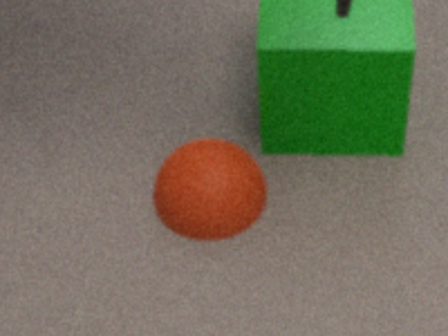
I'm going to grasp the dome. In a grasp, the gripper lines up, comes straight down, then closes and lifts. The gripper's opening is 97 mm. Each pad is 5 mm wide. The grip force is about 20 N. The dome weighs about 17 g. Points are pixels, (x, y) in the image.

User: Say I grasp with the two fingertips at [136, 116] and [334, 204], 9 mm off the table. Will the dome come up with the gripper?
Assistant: No.
